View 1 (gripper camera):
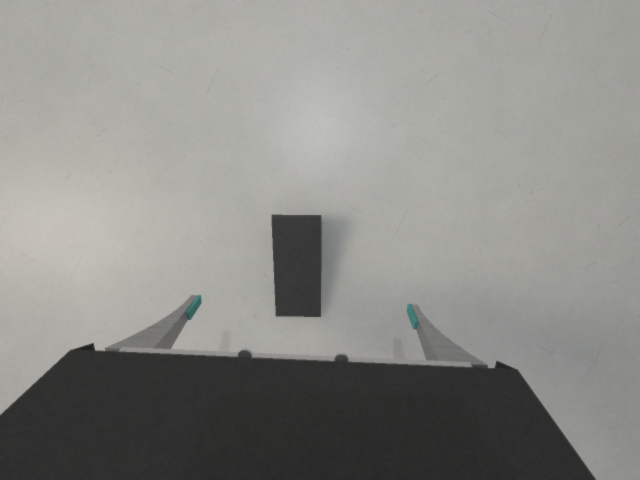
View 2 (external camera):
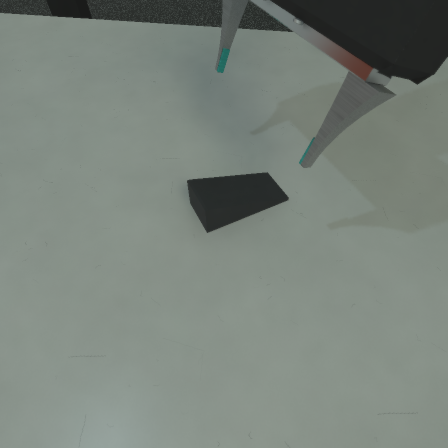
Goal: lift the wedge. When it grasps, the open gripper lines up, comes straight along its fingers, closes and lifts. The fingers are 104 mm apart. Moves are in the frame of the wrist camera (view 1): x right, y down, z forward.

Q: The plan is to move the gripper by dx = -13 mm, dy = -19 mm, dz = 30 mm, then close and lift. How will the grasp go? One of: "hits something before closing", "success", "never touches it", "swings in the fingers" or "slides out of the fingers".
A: never touches it
